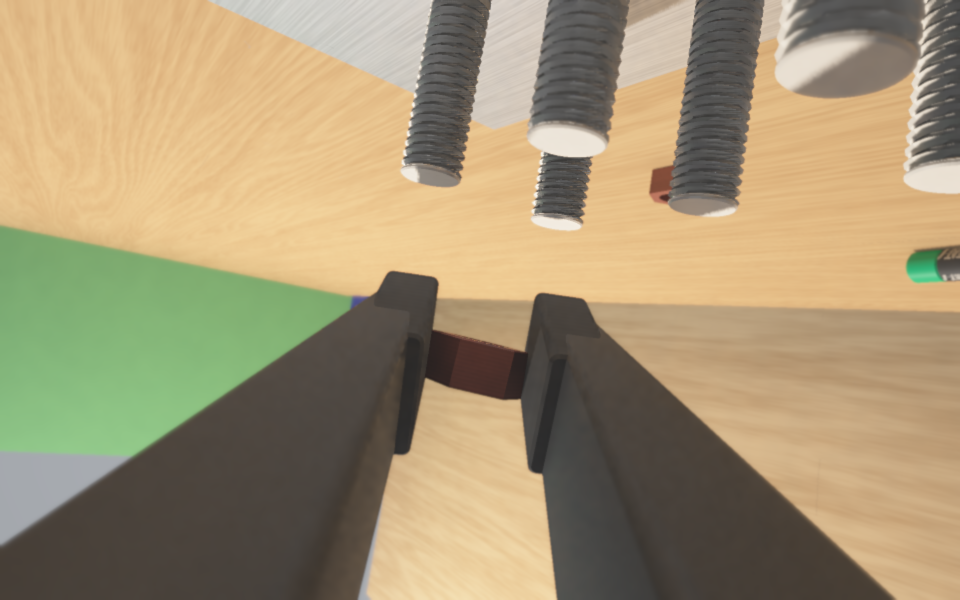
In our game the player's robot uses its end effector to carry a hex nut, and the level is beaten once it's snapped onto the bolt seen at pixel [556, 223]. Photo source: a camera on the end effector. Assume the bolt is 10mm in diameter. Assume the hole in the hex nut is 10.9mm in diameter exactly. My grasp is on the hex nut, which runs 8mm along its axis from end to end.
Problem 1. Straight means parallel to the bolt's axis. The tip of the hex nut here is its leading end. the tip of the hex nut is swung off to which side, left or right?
right

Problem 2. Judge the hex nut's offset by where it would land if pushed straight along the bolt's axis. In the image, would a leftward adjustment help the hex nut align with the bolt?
No

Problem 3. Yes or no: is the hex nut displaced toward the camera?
Yes

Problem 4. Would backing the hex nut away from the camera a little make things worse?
No

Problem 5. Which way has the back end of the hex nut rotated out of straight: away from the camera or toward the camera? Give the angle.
Away from the camera, 2°
